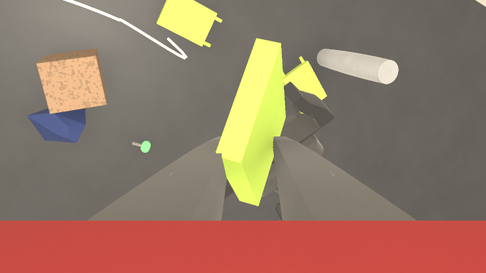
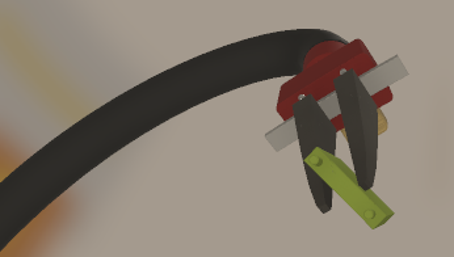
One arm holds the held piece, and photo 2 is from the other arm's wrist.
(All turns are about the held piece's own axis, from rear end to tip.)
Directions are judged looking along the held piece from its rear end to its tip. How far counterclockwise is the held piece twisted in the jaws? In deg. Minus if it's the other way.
-17

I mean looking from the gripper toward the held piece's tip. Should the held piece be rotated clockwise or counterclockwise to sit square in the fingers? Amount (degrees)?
17 deg counterclockwise
